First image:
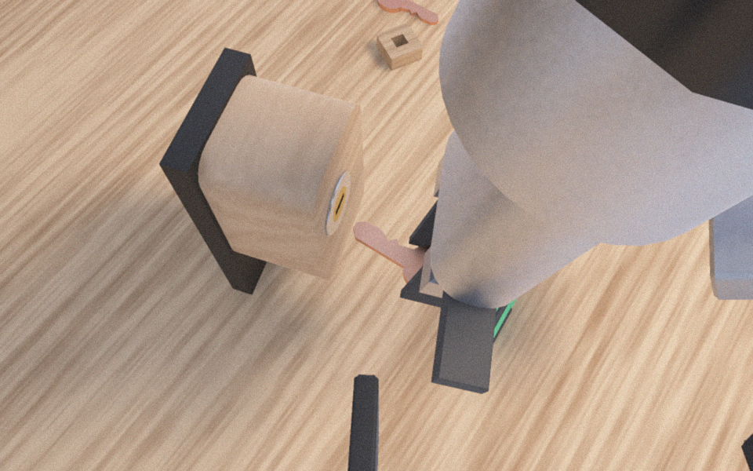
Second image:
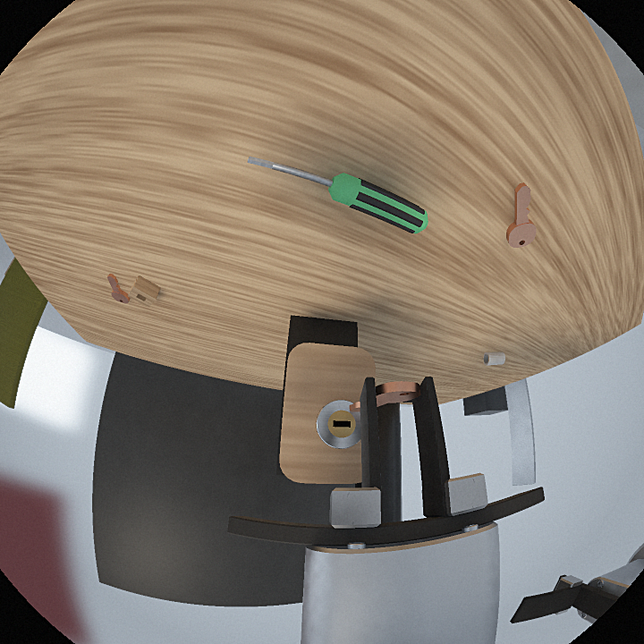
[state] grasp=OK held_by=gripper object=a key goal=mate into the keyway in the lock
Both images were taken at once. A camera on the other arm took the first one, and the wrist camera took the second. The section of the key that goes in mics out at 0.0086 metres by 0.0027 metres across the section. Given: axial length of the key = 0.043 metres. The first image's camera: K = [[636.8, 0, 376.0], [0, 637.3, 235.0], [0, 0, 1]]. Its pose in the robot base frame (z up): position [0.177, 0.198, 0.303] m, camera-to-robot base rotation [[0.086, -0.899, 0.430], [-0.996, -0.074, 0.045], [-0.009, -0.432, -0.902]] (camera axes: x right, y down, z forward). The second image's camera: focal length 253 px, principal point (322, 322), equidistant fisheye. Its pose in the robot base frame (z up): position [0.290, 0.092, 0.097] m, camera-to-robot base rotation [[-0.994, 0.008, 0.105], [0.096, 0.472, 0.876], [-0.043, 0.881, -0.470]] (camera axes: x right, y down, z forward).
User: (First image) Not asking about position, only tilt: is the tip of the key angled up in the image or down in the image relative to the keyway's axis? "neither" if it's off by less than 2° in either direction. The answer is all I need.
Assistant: up

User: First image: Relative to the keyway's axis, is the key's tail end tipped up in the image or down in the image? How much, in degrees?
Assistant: down, 14°

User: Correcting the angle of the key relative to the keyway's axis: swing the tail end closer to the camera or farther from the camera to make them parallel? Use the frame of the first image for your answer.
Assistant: farther

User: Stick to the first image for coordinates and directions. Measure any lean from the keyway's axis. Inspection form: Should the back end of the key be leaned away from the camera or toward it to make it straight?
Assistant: The back end should be leaned 3° away from the camera.

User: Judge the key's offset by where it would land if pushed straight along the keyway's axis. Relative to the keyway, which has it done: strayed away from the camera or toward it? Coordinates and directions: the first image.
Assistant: away
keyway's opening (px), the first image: (339, 204)
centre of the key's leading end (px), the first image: (354, 226)
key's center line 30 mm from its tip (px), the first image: (419, 265)
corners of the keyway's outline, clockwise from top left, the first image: (343, 192), (344, 196), (335, 216), (335, 212)
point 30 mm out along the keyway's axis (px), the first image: (413, 225)
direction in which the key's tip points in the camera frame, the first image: [-0.84, -0.51, 0.19]
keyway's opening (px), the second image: (341, 423)
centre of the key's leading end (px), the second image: (353, 409)
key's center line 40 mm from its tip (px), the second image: (405, 388)
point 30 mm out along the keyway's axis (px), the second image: (357, 417)
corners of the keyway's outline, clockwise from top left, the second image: (333, 420), (350, 421), (350, 427), (332, 426)
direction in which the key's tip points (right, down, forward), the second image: [-0.38, 0.47, 0.80]
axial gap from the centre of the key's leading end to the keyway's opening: 7.4 mm
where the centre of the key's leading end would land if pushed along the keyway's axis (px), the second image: (349, 411)
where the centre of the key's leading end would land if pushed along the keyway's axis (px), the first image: (337, 220)

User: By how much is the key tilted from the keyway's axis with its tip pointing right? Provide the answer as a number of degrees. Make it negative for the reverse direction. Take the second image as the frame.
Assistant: -14

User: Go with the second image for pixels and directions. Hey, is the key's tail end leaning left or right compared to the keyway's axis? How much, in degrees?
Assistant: right, 14°
